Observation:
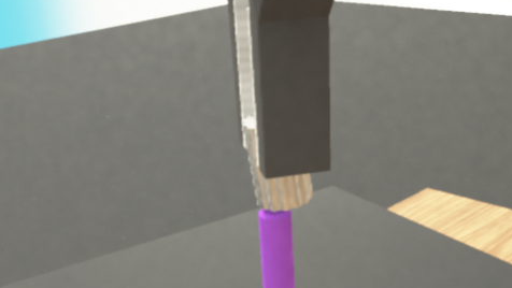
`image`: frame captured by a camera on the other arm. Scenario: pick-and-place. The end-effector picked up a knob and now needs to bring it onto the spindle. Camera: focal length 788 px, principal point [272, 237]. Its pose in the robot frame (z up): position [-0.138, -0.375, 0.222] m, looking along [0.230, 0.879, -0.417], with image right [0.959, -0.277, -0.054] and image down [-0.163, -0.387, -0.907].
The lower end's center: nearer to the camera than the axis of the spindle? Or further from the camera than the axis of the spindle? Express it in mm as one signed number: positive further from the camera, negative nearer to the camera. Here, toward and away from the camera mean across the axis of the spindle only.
0.8
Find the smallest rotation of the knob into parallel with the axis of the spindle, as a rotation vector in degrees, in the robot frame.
[-2, 7, 0]
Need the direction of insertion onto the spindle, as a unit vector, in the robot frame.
[0.00, 0.00, -1.00]
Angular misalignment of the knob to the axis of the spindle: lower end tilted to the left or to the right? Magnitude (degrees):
right, 6°
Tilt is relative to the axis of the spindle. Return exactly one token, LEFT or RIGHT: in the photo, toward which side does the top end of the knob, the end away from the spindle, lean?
LEFT
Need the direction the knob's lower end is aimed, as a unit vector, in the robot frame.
[0.12, 0.03, -0.99]
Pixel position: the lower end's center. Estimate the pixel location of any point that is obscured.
[285, 198]
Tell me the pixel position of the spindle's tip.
[274, 209]
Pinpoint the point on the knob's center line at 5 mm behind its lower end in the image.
[282, 181]
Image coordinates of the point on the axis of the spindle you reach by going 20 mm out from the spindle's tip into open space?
[270, 137]
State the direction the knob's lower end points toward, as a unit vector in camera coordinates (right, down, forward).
[0.16, 0.87, 0.47]
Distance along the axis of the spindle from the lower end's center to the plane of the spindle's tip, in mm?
2.8 mm
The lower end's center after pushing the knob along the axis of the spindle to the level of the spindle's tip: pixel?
[285, 208]
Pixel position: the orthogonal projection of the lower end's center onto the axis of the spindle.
[274, 199]
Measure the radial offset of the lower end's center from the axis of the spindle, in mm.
3.1 mm
